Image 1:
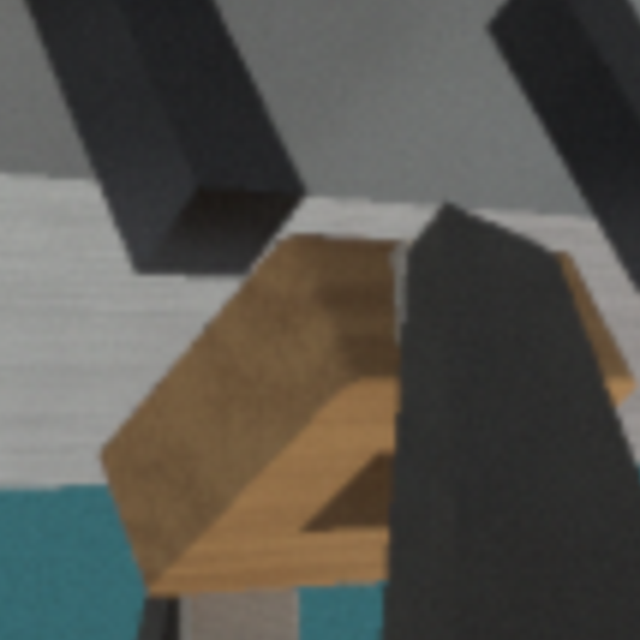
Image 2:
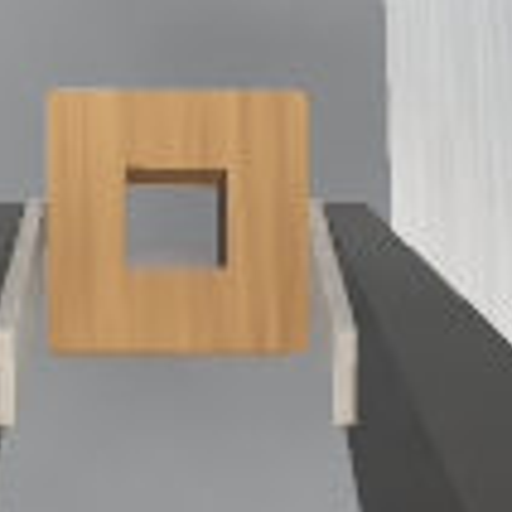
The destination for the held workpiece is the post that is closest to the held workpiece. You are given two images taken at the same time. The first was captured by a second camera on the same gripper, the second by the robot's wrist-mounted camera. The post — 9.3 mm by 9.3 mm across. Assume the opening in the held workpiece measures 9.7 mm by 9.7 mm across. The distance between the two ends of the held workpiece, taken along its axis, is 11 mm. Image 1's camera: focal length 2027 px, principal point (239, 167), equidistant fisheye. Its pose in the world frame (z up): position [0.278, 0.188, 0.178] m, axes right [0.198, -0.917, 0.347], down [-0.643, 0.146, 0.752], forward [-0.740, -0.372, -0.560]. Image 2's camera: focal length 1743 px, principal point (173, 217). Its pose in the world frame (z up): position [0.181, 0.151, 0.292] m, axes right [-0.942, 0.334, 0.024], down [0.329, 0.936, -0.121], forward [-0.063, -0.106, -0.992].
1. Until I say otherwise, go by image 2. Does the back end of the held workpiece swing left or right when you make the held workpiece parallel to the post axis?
left

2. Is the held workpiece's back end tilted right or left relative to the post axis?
right

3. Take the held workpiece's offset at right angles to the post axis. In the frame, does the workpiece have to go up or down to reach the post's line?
It has to go down in the frame.

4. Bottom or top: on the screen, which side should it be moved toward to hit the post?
bottom

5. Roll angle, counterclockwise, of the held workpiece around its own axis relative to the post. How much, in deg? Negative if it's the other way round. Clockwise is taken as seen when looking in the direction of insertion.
-1
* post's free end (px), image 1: (221, 234)
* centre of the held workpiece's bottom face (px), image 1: (334, 353)
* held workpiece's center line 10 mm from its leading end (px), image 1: (388, 478)
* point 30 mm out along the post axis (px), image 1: (389, 610)
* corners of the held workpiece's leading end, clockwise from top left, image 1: (284, 228), (576, 248), (373, 452), (90, 456)
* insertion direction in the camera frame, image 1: [-0.35, -0.75, 0.56]
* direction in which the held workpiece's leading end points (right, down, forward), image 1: [-0.33, -0.77, 0.54]
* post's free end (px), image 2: (167, 289)
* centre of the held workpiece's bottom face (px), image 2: (170, 231)
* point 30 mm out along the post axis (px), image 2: (174, 263)
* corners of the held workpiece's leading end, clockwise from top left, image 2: (47, 108), (291, 111), (294, 355), (45, 354)
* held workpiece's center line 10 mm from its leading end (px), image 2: (176, 219)
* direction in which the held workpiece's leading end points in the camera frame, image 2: [-0.06, 0.13, 0.99]
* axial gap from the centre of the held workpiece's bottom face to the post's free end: 10.0 mm
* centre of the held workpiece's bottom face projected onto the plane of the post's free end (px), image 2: (168, 241)
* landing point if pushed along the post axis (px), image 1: (281, 239)

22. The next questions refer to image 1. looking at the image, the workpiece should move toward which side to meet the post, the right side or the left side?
the left side

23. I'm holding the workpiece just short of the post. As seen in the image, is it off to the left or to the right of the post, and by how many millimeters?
To the right, 3.6 mm
